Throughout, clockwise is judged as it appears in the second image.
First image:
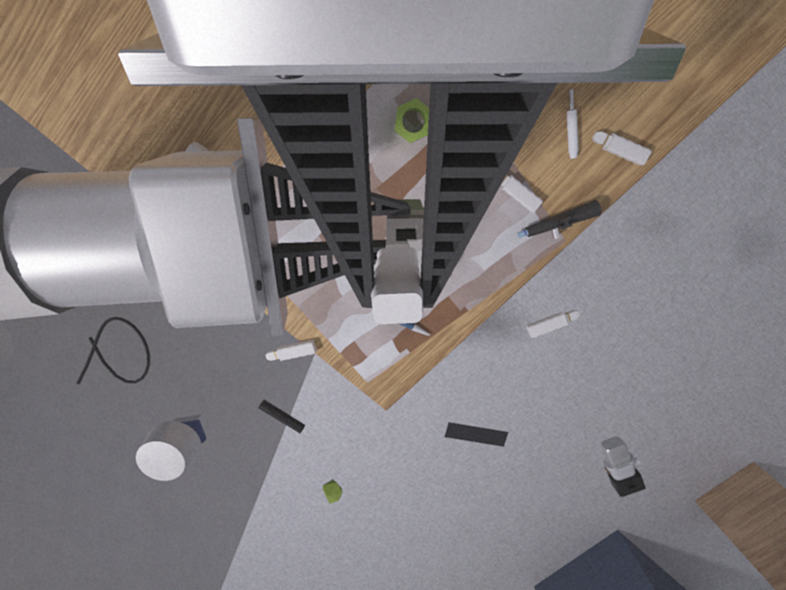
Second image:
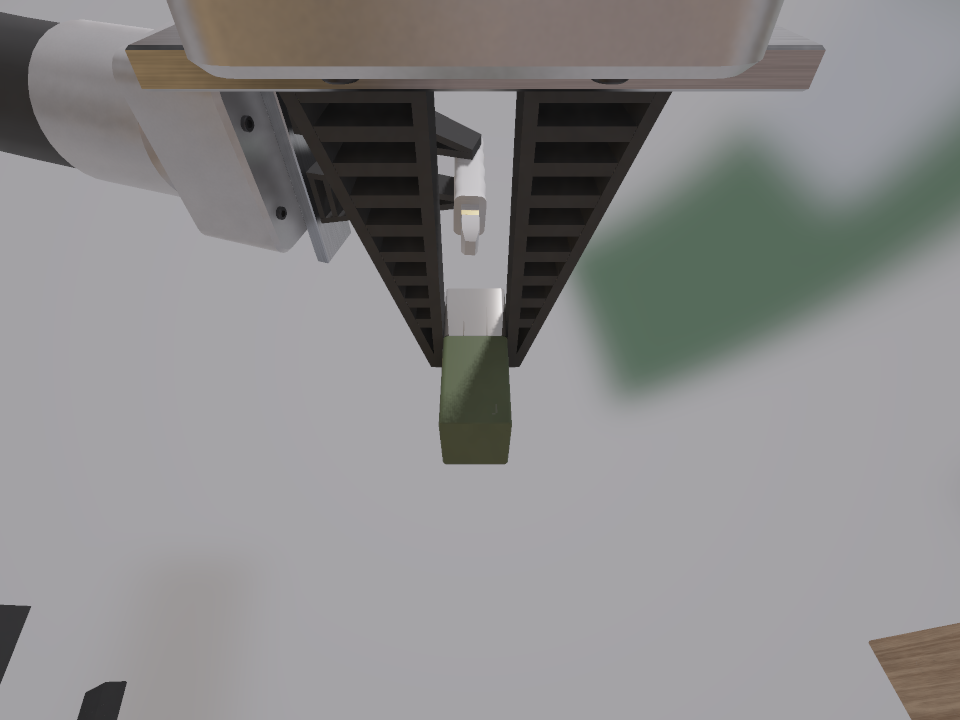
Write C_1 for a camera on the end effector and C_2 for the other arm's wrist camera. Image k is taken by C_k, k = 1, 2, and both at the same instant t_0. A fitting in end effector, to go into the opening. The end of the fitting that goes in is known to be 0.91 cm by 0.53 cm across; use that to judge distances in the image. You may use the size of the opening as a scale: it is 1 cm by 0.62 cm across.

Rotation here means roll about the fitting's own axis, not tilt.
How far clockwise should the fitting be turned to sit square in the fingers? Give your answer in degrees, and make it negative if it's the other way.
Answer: -3

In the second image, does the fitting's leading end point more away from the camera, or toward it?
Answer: toward
